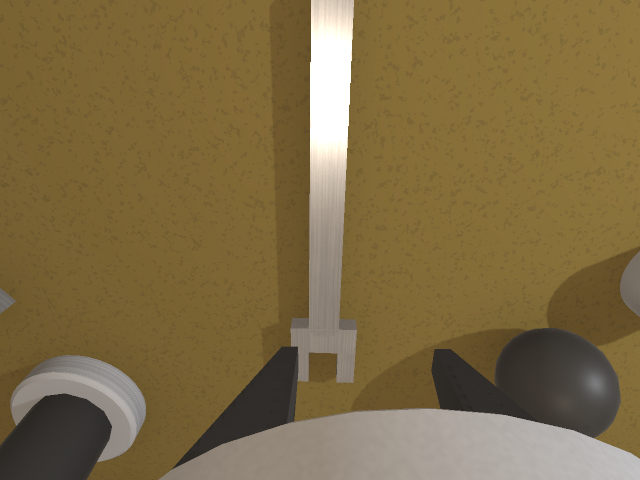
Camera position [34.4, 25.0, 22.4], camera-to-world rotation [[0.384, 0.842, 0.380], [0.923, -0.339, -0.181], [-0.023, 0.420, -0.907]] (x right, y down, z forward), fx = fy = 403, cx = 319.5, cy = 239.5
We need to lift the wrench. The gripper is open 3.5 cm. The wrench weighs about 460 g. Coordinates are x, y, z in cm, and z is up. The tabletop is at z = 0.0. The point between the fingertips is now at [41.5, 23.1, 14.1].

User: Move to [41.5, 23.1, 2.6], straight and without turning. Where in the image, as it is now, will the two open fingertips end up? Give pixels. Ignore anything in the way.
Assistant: [314, 206] and [381, 207]

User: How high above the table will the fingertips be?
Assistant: 2.6 cm

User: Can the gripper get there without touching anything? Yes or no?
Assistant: Yes

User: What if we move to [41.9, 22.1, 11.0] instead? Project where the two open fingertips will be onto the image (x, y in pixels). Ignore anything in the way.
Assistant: [283, 311] and [386, 313]

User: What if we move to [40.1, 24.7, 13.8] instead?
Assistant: [335, 290] and [476, 292]
